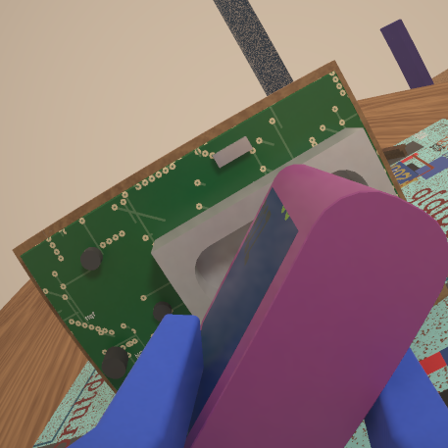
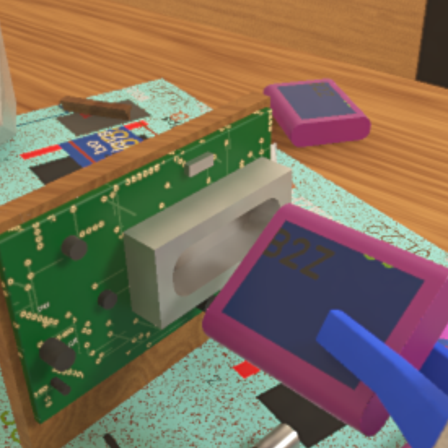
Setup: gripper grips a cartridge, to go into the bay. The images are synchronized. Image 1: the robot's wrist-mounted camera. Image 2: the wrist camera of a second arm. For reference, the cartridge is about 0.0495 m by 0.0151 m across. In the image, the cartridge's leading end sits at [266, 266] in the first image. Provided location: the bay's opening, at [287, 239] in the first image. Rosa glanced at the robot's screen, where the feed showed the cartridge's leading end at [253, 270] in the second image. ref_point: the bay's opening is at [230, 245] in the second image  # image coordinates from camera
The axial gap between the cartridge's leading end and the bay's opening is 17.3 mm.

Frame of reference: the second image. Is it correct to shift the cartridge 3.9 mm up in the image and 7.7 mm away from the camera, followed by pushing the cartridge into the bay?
No. Tilt the cartridge's back end 7° away from the camera, pivoting on its leading end. Twist it 33° clockwise, as seen from its back end. Then make that move, and guide it straight in.
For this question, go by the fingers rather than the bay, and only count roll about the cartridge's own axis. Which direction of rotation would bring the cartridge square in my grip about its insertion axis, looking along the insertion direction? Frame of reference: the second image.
Counterclockwise
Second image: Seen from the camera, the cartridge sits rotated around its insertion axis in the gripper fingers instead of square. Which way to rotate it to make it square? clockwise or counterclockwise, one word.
counterclockwise
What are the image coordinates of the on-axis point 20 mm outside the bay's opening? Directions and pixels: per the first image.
[305, 259]
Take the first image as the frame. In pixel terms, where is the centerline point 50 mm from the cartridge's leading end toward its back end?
[283, 369]
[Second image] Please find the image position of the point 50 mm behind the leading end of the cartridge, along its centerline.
[382, 337]
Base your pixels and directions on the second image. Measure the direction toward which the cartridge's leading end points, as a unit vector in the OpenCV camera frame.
[-0.70, -0.34, 0.62]
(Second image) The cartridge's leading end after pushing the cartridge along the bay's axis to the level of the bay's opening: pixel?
[213, 250]
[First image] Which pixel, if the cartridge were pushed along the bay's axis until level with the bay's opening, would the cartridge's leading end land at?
[256, 247]
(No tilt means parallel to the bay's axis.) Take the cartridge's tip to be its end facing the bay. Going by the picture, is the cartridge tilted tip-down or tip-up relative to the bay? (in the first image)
tip-down
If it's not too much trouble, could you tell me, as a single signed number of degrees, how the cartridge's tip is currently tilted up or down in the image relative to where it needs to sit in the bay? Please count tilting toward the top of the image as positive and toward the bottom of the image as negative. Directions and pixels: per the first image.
-2°
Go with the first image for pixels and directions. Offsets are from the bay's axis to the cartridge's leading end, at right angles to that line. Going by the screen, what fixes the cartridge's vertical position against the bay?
Bring it higher
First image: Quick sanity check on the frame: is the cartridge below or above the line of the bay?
Below
